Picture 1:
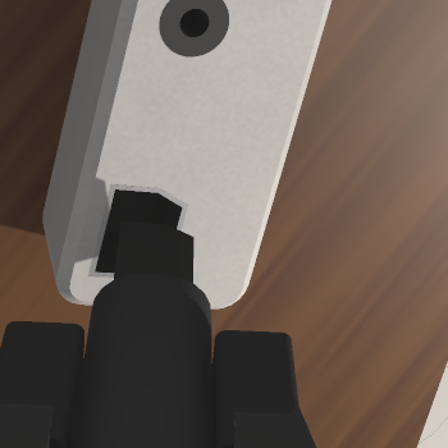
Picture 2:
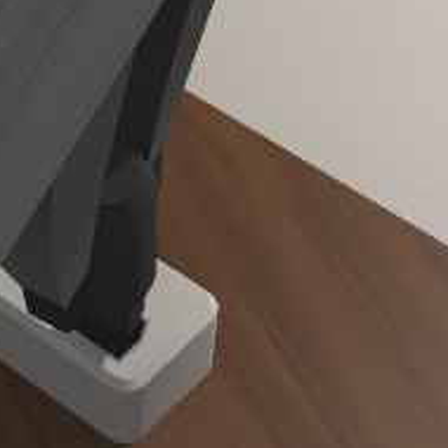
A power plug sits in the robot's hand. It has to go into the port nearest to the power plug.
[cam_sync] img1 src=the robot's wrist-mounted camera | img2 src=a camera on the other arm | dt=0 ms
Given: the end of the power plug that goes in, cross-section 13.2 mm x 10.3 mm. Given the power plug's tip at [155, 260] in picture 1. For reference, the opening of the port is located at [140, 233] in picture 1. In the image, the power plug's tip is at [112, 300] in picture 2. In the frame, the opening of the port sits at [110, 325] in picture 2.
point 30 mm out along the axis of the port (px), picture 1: [192, 366]
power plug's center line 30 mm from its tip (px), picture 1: [142, 437]
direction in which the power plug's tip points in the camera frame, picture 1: [-0.04, -0.41, 0.91]
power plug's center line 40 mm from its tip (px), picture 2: [105, 198]
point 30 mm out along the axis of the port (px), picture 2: [109, 216]
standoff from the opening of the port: 7.0 mm
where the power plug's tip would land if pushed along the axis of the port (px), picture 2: [112, 323]
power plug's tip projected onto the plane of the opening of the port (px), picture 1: [145, 233]
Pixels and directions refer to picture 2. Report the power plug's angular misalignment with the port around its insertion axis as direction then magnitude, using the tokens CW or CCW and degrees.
CCW 11
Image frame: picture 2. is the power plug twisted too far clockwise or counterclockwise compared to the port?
counterclockwise
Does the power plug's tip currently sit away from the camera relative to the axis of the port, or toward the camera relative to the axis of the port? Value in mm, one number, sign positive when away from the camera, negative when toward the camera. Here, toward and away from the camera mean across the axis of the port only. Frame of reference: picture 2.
0.6
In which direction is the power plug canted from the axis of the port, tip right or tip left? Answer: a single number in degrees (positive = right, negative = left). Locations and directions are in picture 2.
2
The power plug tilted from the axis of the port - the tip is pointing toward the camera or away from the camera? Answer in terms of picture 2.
away
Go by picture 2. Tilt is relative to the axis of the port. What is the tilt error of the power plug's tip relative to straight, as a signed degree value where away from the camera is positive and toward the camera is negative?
+17°
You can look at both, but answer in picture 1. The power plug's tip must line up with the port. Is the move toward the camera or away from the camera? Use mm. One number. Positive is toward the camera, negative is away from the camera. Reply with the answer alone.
0.4
